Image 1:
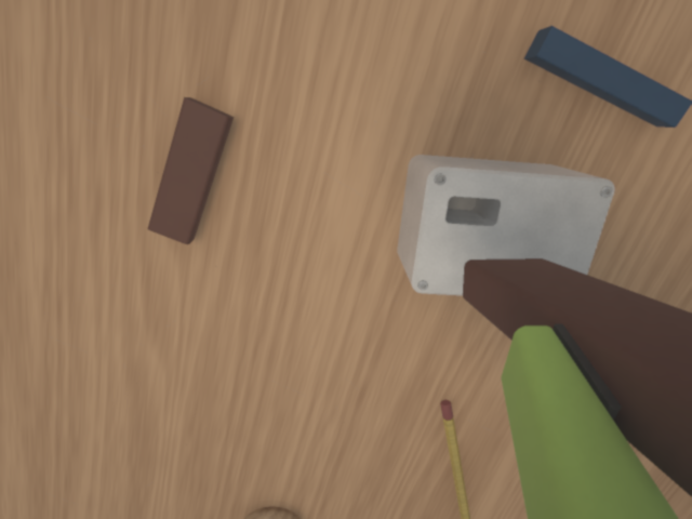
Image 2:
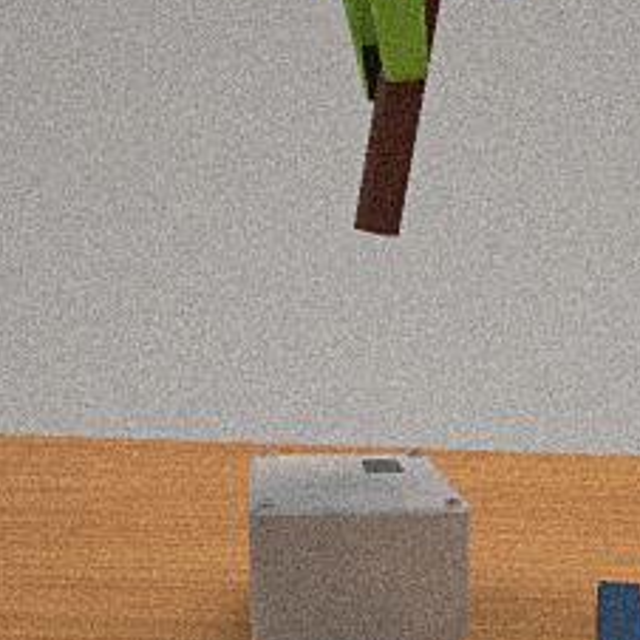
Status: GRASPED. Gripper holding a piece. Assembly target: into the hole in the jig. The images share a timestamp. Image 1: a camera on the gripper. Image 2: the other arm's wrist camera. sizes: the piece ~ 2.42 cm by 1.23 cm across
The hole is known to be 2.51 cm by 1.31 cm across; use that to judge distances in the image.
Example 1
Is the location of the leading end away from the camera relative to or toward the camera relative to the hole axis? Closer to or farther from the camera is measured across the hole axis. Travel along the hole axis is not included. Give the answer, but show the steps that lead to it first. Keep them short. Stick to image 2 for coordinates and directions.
Image 2: leading end at (375,232), hole at (382,465)
Image 1: leading end at (504,279), hole at (473,211)
Let g be the gap along the axis, d the offset away from image 2's camera, and s the offset to the right in image 2
s ≈ -3.0 mm
In image 2 it looks 79.6 mm out along the axis: 0.98 g + 0.19 d = 79.6
In image 1 it looks 19.2 mm out along the axis: 0.41 g - 0.83 d - 0.38 s = 19.2
Solving: g = 78.0 mm, d = 16.8 mm
Answer: away
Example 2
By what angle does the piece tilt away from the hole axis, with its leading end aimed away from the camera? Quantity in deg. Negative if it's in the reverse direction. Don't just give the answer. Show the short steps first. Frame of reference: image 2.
If it were straight, the piece would be seen about 92° from end-on
It's seen about 93° from end-on
Its tail end leans 93 - 92 = 1° away from the camera, so its leading end points toward the camera
Answer: -1
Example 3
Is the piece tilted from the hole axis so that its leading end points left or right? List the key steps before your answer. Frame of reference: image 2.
Leading end at (375,232)
30 mm back along its center line: (391,139)
If it were straight, that would be at (375,137)
The difference has a component of 15.5 px right
At about 3.01 px/mm, that's 15.5 / 3.01 = 5.1 mm
Its tail end leans asin(5.1 / 30) = 10° that way, so its leading end points left
Answer: left
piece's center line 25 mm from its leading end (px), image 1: (554,308)
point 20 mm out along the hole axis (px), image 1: (489,223)
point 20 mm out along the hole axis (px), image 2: (383,408)
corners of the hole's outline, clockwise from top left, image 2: (360,459), (396,459), (406,472), (367,472)
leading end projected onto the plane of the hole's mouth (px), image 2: (374,457)
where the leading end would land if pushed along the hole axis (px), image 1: (437,211)
